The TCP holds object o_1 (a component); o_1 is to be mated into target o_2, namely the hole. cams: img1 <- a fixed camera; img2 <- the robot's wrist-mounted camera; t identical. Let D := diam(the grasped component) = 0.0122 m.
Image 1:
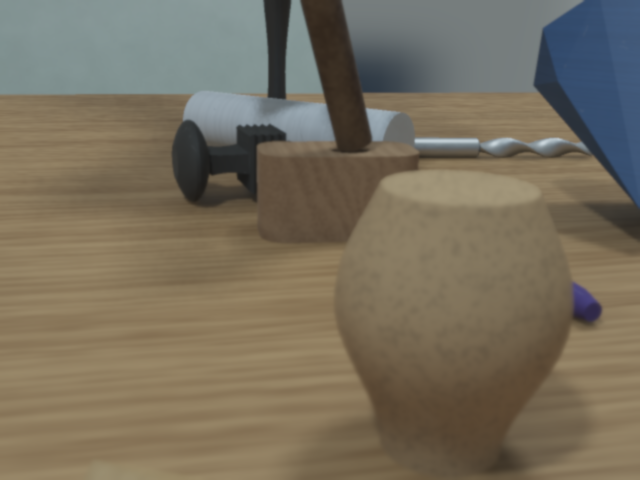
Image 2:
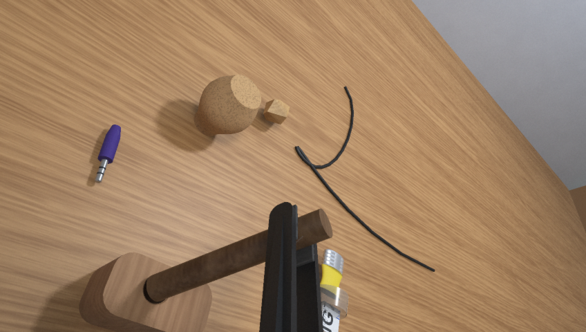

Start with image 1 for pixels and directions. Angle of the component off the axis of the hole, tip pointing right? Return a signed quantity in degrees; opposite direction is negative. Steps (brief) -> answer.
Tip at [354, 142]
30 mm back along its center line: [334, 56]
If it were straight, that would be at [357, 48]
The difference has a component of 23.0 px left
At about 3.18 px/mm, that's 23.0 / 3.18 = 7.2 mm
Its tail end leans asin(7.2 / 30) = 14° that way, so its tip points right
So: +14
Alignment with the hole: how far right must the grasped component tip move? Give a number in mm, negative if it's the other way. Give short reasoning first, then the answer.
Tip at [354, 142], hole at [349, 149]
Gap along the axis ≈ 2.4 mm
Pushed straight in, it lands at [354, 149]
Its miss has a component of 4.8 px right
Scale that way ≈ 3.01 px/mm
Offset = 4.8 / 3.01 = 1.6 mm
So: -1.6
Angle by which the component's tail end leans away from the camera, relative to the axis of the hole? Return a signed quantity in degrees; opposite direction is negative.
-17
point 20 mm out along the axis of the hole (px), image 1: [351, 88]
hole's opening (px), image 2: [157, 289]
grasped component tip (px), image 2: [156, 287]
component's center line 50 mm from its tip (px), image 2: [248, 252]
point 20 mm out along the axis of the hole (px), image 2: [179, 280]
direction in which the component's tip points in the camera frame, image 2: [-0.88, 0.39, 0.28]
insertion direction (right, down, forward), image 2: [-0.69, 0.38, 0.61]
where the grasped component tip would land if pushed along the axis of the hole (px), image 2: [153, 288]
